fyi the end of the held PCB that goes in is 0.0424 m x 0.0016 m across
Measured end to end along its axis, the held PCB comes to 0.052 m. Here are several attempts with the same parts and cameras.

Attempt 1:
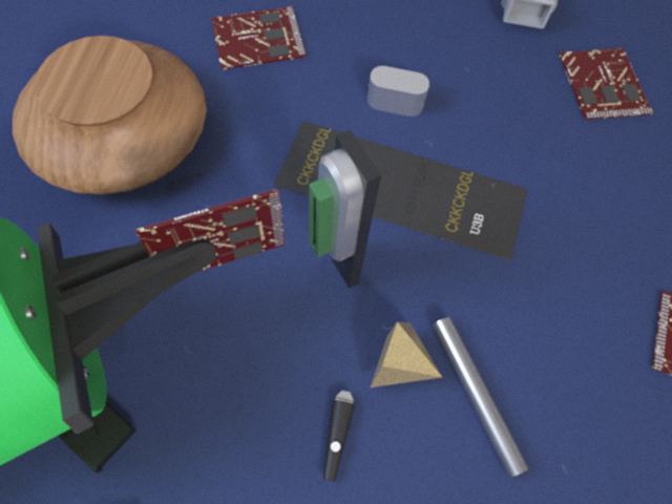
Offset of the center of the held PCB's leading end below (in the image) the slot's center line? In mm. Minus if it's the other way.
-7.2
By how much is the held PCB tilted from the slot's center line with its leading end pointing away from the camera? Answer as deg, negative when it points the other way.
-4
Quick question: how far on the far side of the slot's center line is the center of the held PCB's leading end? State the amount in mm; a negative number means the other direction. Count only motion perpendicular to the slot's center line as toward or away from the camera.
-1.0
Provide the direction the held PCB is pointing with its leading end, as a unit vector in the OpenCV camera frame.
[0.94, -0.30, 0.18]
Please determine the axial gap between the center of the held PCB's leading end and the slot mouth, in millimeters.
11.2 mm

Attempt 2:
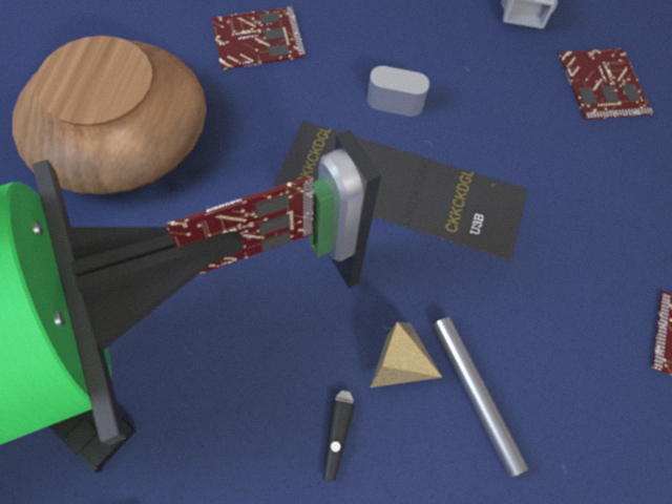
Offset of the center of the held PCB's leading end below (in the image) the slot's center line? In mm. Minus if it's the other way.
-6.2
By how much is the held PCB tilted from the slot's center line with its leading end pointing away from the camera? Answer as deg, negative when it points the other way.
-2
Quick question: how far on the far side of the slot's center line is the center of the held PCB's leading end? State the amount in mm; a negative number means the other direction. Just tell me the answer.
-13.6
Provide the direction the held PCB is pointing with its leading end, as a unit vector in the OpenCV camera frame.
[0.92, -0.34, 0.21]
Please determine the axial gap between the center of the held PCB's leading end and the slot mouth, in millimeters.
0.8 mm

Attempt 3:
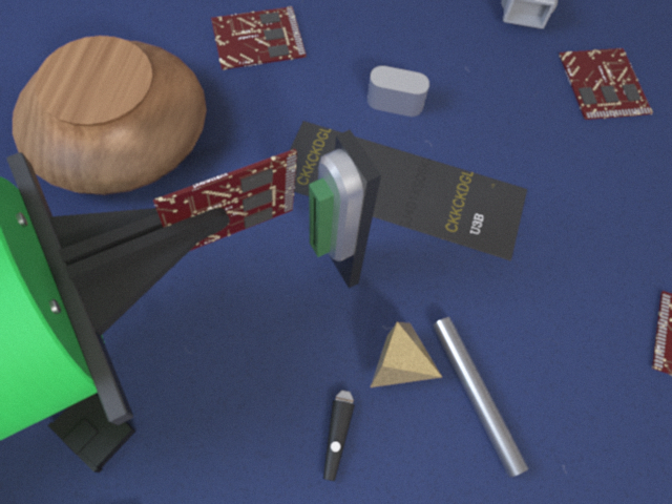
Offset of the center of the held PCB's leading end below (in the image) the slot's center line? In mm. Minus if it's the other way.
-18.3
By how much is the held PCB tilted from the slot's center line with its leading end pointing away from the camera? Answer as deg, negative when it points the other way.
2
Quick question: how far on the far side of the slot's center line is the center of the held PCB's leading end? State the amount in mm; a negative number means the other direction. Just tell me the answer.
-7.1
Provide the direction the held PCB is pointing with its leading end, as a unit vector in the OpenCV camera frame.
[0.88, -0.38, 0.28]
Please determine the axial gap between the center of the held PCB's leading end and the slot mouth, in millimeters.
1.8 mm
